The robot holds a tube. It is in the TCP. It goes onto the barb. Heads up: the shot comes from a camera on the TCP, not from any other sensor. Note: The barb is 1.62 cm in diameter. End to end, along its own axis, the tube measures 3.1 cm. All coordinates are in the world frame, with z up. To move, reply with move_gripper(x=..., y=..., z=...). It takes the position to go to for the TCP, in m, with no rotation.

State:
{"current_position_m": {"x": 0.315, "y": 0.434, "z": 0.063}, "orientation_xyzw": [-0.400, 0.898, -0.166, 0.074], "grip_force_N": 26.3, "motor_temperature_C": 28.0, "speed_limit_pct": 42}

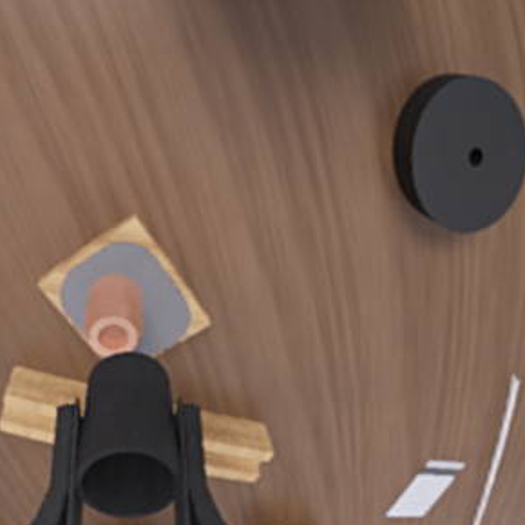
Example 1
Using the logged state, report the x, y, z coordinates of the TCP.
{"x": 0.315, "y": 0.434, "z": 0.063}
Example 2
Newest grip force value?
26.3 N
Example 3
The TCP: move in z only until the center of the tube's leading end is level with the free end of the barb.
move_gripper(x=0.315, y=0.434, z=0.043)
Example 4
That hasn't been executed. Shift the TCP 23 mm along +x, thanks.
move_gripper(x=0.338, y=0.434, z=0.063)
